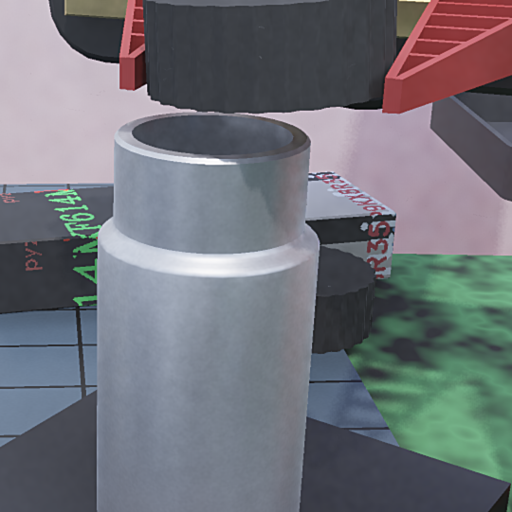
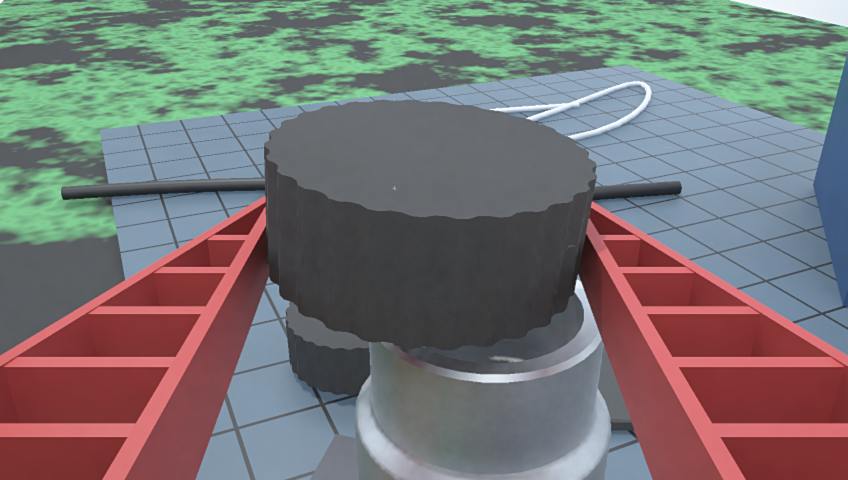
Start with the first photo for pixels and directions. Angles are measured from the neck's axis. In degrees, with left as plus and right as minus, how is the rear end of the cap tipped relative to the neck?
+4°

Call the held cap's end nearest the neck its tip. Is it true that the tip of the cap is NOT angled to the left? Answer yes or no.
yes

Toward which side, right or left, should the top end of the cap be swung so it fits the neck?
right

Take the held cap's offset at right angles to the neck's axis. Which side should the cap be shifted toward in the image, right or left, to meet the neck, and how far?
Left, 9.6 mm
